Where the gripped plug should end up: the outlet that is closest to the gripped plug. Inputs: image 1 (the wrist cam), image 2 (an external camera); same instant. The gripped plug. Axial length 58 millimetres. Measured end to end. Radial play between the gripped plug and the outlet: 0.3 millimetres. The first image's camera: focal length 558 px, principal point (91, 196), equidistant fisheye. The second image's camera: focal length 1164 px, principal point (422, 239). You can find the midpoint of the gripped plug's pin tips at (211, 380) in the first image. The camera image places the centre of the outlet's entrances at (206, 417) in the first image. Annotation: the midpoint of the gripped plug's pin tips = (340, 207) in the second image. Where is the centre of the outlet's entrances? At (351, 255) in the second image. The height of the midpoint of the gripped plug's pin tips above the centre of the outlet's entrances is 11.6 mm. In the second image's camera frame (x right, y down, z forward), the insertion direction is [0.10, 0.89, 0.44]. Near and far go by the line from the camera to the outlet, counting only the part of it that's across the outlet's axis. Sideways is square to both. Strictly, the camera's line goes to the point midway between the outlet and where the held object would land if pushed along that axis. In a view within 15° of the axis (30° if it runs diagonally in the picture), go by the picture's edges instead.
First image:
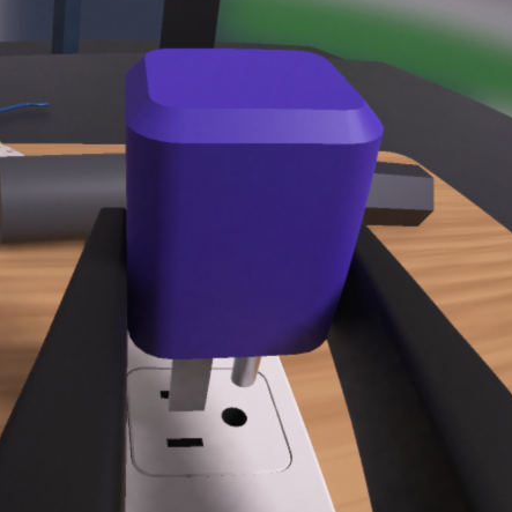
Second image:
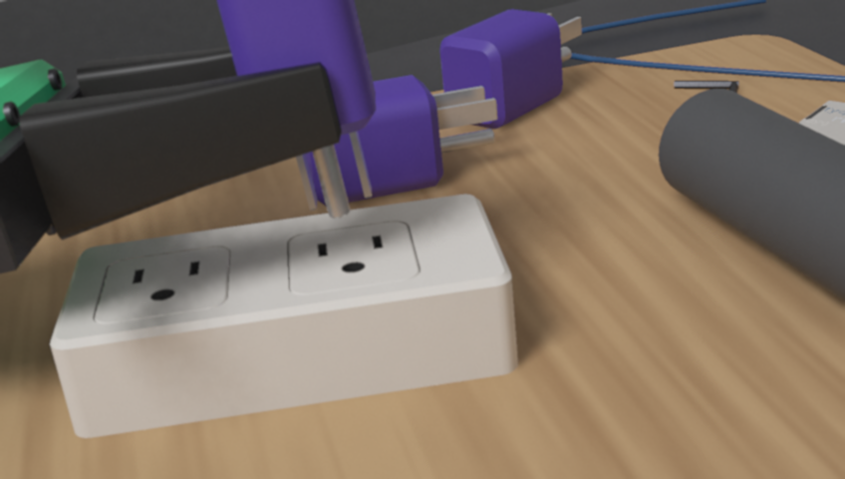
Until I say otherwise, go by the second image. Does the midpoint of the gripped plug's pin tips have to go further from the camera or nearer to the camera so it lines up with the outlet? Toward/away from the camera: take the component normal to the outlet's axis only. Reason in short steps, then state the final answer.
The second image: tip at (340, 207), outlet at (351, 255)
The first image: tip at (211, 380), outlet at (206, 417)
Let g be the gap along the axis, d the offset away from the second image's camera, and s the offset to the right in the second image
s ≈ -0.8 mm
In the second image it looks 11.1 mm out along the axis: 0.9 g + 0.44 d = 11.1
In the first image it looks -1.1 mm across the axis (right is positive): -0.93 d - 0.37 s = -1.1
Solving: g = 11.6 mm, d = 1.5 mm
Answer: nearer
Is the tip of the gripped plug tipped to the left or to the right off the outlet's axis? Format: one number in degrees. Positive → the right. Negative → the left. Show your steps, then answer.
Tip at (340, 207)
30 mm back along its center line: (307, 76)
If it were straight, that would be at (322, 78)
The difference has a component of 14.6 px to the left
At about 4.72 px/mm, that's 14.6 / 4.72 = 3.1 mm
Its upper end leans asin(3.1 / 30) = 6° that way, so its tip points to the right
Answer: 6
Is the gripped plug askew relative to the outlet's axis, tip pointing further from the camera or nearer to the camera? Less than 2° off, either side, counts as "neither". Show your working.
Tip at (340, 207)
30 mm back along its center line: (307, 76)
If it were straight, that would be at (322, 78)
The difference has a component of 4.9 px further from the camera
At about 1.42 px/mm, that's 4.9 / 1.42 = 3.5 mm
Its upper end leans asin(3.5 / 30) = 7° that way, so its tip points nearer to the camera
Answer: nearer
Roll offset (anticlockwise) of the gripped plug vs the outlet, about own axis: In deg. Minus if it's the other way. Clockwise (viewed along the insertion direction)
-3
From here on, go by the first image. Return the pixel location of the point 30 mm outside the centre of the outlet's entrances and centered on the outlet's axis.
(240, 298)
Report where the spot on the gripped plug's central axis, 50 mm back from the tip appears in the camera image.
(244, 131)
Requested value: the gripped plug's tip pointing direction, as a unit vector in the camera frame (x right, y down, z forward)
[0.05, 0.84, 0.54]
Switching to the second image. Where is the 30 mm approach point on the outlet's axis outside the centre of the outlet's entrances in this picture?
(333, 131)
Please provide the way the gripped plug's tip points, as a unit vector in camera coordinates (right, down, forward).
[0.21, 0.92, 0.33]
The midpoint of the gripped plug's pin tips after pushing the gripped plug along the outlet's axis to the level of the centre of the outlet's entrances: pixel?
(347, 253)
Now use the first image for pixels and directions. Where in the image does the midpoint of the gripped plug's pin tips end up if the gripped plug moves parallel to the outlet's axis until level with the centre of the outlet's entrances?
(199, 420)
